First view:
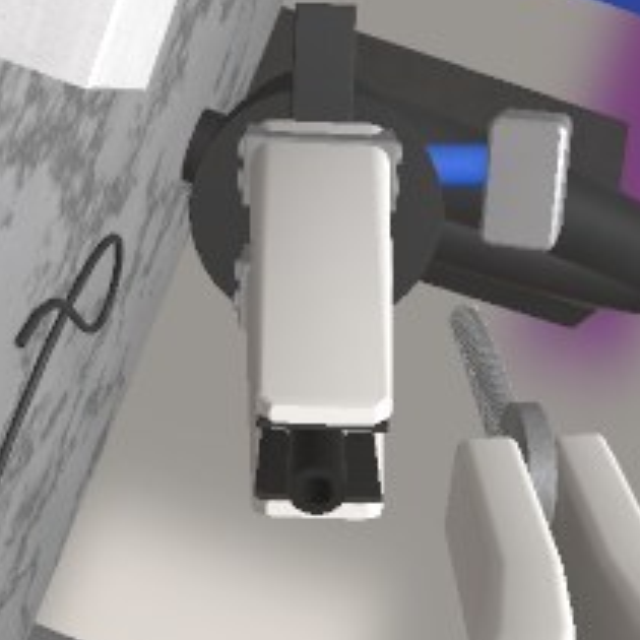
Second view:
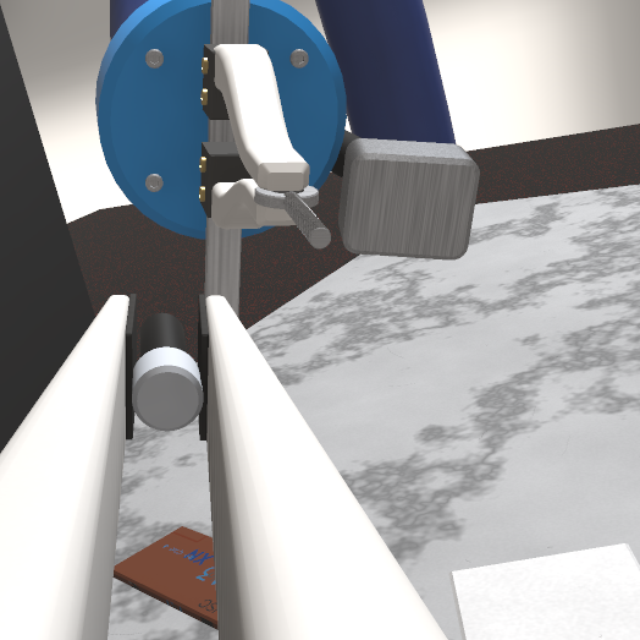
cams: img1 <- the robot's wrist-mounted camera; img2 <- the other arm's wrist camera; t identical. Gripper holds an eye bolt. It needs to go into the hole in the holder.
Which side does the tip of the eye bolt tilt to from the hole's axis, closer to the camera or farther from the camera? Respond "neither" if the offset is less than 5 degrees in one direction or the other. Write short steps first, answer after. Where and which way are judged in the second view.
Tip at [320, 238]
30 mm back along its center line: [287, 196]
If it were straight, that would be at [294, 200]
The difference has a component of 5.9 px closer to the camera
At about 4.82 px/mm, that's 5.9 / 4.82 = 1.2 mm
Its back end leans asin(1.2 / 30) = 2° that way, so its tip points farther from the camera
So: neither
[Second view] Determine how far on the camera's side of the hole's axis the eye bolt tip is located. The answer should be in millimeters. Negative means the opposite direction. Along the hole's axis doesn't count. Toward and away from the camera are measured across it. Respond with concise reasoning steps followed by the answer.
The second view: tip at [320, 238], hole at [161, 333]
The first view: tip at [465, 318], hole at [316, 491]
Let g be the gap along the axis, d the offset away from the second view's camera, and s the offset to the right in the second view
s ≈ 31.5 mm
In the second view it looks 14.1 mm out along the axis: 0.34 g - 0.91 d + 0.24 s = 14.1
In the first view it looks -19.4 mm out along the axis: 0.56 g - 0.32 d - 0.76 s = -19.4
Solving: g = 5.1 mm, d = -5.3 mm
So: 5.3
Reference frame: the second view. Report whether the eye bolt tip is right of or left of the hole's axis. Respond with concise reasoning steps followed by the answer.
Tip at [320, 238], hole at [161, 333]
Gap along the axis ≈ 5.4 mm
Pushed straight in, it lands at [326, 246]
Its miss has a component of 183.5 px right
Scale that way ≈ 5.83 px/mm
Offset = 183.5 / 5.83 = 31.5 mm
So: right
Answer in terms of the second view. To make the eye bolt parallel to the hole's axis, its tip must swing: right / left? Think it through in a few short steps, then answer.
Tip at [320, 238]
30 mm back along its center line: [287, 196]
If it were straight, that would be at [294, 200]
The difference has a component of 6.2 px left
At about 5.0 px/mm, that's 6.2 / 5.0 = 1.2 mm
Its back end leans asin(1.2 / 30) = 2° that way, so its tip points right
So: left
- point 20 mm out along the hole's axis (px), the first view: [316, 586]
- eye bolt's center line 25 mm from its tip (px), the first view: [509, 437]
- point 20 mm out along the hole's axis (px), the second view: [158, 298]
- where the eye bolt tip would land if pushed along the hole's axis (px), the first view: [459, 300]
